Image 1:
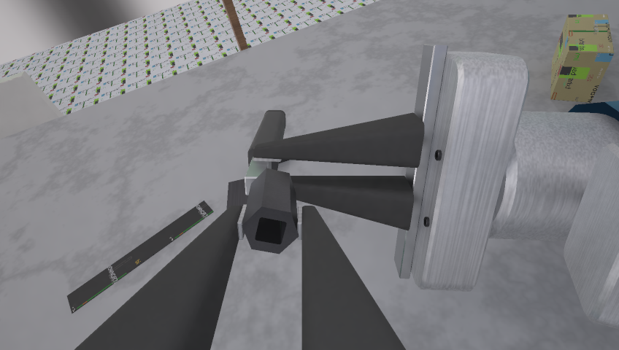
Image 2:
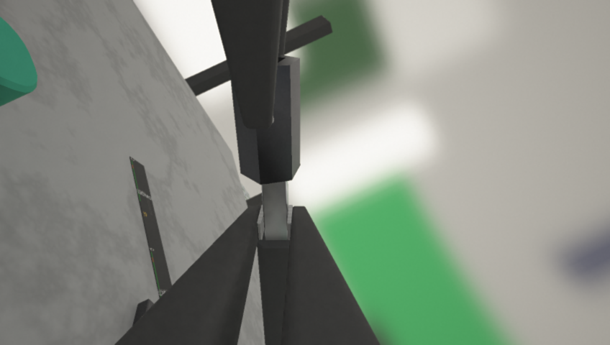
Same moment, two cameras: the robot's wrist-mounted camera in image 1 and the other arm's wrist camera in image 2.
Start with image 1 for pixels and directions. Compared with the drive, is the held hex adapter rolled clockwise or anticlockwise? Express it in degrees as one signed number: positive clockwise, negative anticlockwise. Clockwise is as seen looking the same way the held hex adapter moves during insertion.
14

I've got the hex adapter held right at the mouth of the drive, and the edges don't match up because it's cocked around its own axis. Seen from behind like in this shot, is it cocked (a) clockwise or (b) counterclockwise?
a

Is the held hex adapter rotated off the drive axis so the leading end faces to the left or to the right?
Left

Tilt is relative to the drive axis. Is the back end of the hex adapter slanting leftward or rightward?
It slants rightward.

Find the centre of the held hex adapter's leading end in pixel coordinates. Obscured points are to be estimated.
x=273, y=188

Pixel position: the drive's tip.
x=255, y=186

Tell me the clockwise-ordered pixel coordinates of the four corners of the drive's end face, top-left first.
x=245, y=178, x=263, y=178, x=264, y=194, x=246, y=194

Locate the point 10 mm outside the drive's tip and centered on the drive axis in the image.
x=252, y=196

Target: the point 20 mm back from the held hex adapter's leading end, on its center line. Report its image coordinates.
x=272, y=208

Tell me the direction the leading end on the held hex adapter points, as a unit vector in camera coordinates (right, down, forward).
[-0.07, -0.39, 0.92]

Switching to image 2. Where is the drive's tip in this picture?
x=274, y=161

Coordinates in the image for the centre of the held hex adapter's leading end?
x=271, y=170

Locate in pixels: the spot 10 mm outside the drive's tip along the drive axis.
x=273, y=135

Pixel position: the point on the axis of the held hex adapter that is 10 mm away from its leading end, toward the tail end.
x=269, y=143

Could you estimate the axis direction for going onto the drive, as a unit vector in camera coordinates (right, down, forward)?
[0.00, 0.89, 0.45]

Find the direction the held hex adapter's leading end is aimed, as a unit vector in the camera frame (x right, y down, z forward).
[0.00, 0.87, 0.49]

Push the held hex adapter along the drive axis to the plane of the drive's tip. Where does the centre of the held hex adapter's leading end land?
x=271, y=171

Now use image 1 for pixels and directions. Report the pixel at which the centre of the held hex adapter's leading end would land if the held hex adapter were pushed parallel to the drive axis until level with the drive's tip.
x=273, y=187

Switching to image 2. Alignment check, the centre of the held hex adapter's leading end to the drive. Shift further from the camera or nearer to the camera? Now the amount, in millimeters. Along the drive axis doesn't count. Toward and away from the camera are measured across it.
9 mm further

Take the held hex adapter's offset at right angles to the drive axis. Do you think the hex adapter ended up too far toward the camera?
Yes
